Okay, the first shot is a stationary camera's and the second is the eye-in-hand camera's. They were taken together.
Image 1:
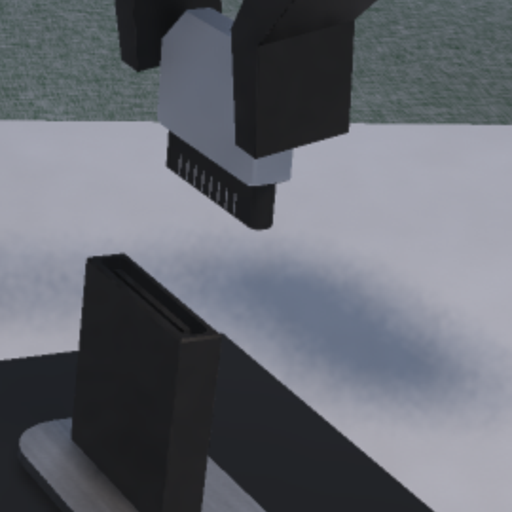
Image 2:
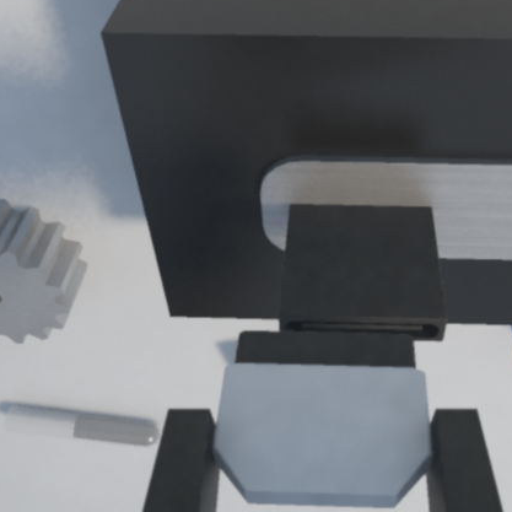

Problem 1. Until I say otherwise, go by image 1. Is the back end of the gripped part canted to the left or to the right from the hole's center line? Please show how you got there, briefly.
Leading end at [217, 195]
20 mm back along its center line: [227, 74]
If it were straight, that would be at [231, 74]
The difference has a component of 4.1 px to the left
At about 6.58 px/mm, that's 4.1 / 6.58 = 0.6 mm
Its back end leans asin(0.6 / 20) = 2° that way, so its leading end points to the right
Answer: left

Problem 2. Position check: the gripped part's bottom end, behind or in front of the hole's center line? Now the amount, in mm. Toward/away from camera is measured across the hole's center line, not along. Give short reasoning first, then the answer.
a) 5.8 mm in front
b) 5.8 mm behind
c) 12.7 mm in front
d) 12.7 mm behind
Image 1: leading end at [217, 195], hole at [151, 294]
Image 2: leading end at [326, 338], hole at [361, 329]
Let g be the gap along the axis, d the offset away from image 1's camera, and s the offset to the right in image 1
s ≈ 8.5 mm
In image 1 it looks 16.4 mm out along the axis: 0.92 g + 0.39 d - 0.01 s = 16.4
In image 2 it looks -6.1 mm across the axis (right is positive): -0.84 d + 0.54 s = -6.1
Solving: g = 12.5 mm, d = 12.7 mm
Answer: d

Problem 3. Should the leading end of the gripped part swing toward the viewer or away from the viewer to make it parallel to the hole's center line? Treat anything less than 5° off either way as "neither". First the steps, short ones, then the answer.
Leading end at [217, 195]
20 mm back along its center line: [227, 74]
If it were straight, that would be at [231, 74]
The difference has a component of 0.7 px toward the viewer
At about 1.92 px/mm, that's 0.7 / 1.92 = 0.4 mm
Its back end leans asin(0.4 / 20) = 1° that way, so its leading end points away from the viewer
Answer: neither
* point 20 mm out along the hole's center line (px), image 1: [164, 173]
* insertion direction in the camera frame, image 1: [-0.04, 0.91, 0.42]
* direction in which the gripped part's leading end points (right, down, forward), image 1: [0.00, 0.90, 0.43]
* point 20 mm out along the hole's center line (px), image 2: [363, 421]
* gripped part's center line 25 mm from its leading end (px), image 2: [321, 482]
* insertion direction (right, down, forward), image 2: [0.03, -0.67, 0.74]
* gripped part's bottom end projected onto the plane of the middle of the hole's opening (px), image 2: [328, 283]
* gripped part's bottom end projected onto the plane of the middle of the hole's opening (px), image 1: [208, 268]

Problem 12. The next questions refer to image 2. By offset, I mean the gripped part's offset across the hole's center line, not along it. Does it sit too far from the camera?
No.

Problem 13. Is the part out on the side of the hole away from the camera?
No
